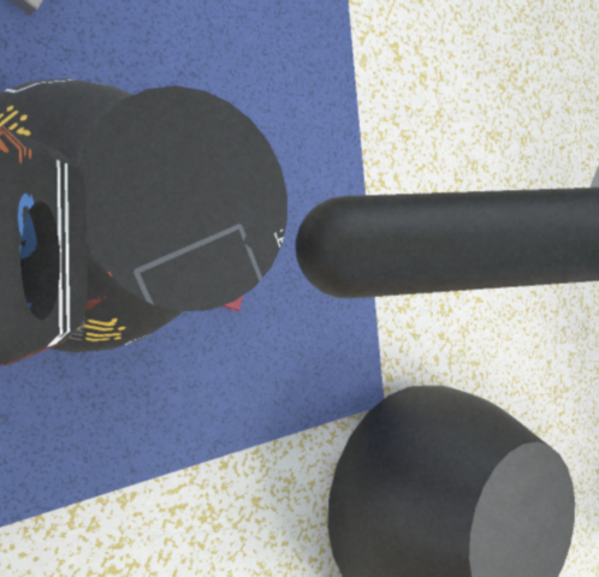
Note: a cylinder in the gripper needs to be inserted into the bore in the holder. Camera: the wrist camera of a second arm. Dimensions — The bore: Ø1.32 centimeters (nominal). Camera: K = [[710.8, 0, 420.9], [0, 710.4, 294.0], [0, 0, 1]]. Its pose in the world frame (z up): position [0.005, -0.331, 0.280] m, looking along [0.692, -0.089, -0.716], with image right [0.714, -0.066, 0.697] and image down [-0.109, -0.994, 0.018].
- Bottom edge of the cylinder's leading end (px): (297, 260)
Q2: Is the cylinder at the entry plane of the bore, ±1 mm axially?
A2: No
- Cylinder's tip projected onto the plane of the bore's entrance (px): (46, 246)
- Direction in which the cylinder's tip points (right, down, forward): [-0.96, 0.07, -0.25]
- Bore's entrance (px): (42, 260)
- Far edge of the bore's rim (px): (60, 260)
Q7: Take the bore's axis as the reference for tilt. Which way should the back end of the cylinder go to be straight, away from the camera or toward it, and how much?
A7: Toward the camera, 4 degrees.
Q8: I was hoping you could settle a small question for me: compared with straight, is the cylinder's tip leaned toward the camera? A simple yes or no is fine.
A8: Yes
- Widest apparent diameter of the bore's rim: 119 px
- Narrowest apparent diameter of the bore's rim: 40 px
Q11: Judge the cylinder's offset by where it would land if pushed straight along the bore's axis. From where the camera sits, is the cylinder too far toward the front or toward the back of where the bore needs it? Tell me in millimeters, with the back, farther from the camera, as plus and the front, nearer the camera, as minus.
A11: +1 mm
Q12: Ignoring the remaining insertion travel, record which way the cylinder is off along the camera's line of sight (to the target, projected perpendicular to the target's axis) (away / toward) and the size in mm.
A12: Away, 1 mm
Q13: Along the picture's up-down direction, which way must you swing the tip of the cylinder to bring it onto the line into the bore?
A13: Upward
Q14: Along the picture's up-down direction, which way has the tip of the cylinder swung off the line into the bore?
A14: Downward
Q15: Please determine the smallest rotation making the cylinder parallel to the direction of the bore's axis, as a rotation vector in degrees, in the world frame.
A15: [2, -4, -3]
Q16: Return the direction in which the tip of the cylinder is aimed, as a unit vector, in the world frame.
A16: [-0.87, 0.02, -0.49]
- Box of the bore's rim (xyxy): [20, 201, 60, 319]
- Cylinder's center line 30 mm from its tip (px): (527, 238)
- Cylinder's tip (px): (296, 250)
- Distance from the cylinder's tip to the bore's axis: 2 mm
